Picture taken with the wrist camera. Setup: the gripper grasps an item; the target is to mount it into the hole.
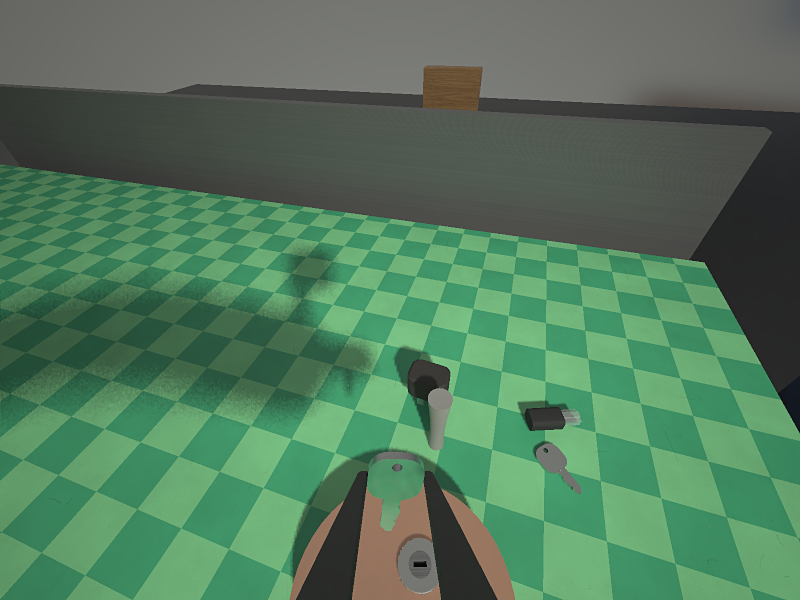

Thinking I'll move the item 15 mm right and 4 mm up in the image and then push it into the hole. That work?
No. Tilt the item's back end 7.1 degrees left and 19.5 degrees down in the image, pivoting on its leading end. Then make that move, and push it straight in.
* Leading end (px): (388, 528)
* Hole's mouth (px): (420, 564)
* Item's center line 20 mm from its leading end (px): (393, 494)
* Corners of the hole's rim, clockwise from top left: (413, 561), (426, 561), (426, 566), (413, 567)
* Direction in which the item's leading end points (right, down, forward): [-0.10, 0.92, 0.38]
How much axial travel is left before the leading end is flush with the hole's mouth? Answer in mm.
Hard to tell from nearly end-on: probably 69 to 96 mm. A look from the side would help.
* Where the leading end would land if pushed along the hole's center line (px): (394, 572)
